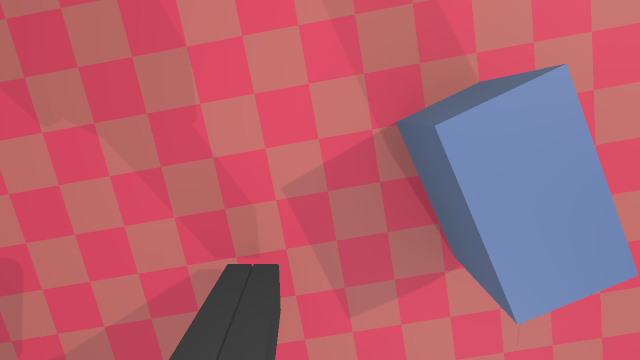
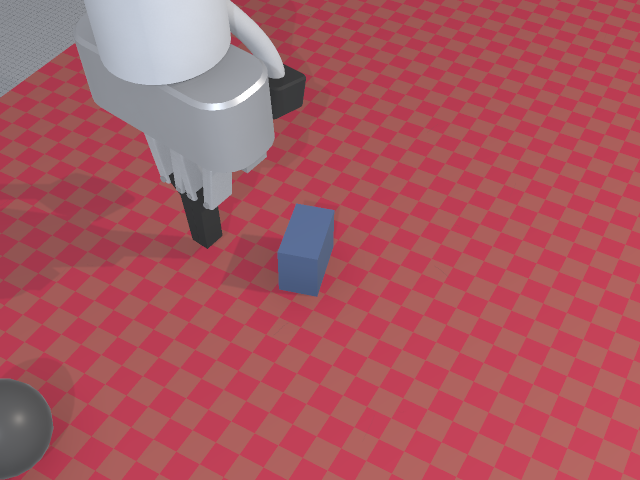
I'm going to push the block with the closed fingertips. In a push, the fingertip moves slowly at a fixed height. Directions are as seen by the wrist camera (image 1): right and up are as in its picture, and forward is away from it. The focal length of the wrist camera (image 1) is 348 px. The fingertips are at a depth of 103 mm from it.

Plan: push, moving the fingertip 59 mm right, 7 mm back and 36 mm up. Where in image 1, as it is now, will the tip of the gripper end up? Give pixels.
(462, 165)

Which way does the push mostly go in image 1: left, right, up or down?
right

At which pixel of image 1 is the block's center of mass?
(495, 185)

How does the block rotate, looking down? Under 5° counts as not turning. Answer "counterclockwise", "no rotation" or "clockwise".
clockwise

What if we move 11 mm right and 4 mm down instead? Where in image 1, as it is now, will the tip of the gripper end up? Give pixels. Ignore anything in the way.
(291, 303)
